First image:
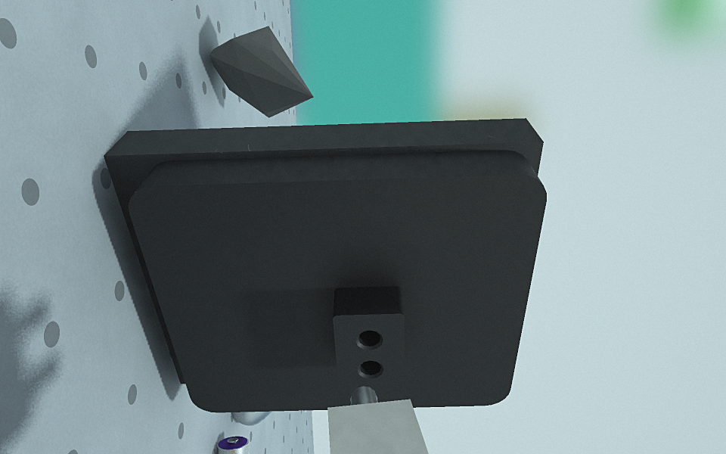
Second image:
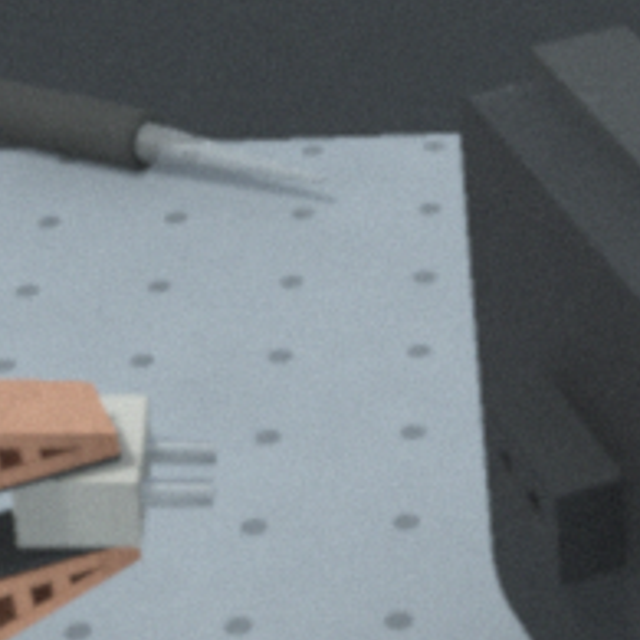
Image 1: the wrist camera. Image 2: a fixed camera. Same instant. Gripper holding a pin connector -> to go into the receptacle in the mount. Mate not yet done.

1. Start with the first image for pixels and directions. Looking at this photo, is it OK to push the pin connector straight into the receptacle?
No. Swing the pin connector's rear end 6 degrees to the left and 19 degrees further from the camera, pivoting on its leading end. Move the pin connector 1.4 mm to the right and 28.2 mm further from the camera. Then push it straight in.
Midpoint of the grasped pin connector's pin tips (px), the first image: [365, 426]
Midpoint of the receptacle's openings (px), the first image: [369, 355]
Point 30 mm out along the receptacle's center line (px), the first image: [372, 451]
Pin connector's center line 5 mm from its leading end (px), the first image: [368, 444]
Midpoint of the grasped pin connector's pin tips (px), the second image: [215, 471]
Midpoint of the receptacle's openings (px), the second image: [520, 489]
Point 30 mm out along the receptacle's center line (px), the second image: [346, 539]
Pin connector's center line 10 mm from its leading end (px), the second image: [154, 470]
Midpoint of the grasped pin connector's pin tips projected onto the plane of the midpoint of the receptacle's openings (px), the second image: [458, 404]
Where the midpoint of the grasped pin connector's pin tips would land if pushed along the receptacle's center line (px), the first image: [363, 278]
